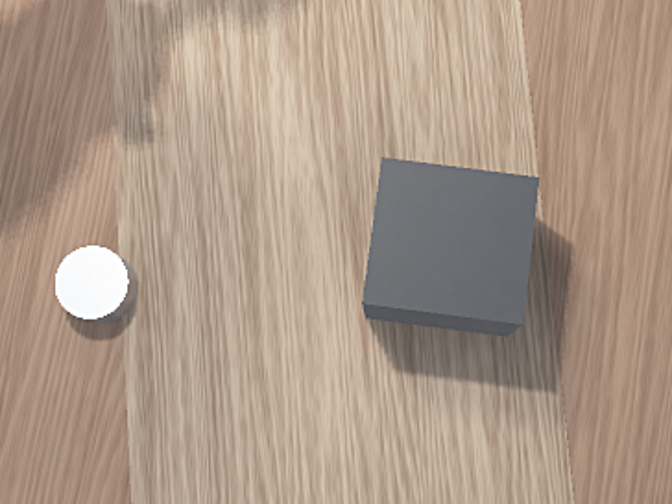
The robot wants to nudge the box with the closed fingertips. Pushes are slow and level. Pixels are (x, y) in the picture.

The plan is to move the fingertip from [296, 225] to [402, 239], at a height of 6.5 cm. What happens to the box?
It slides along with almost no turn.
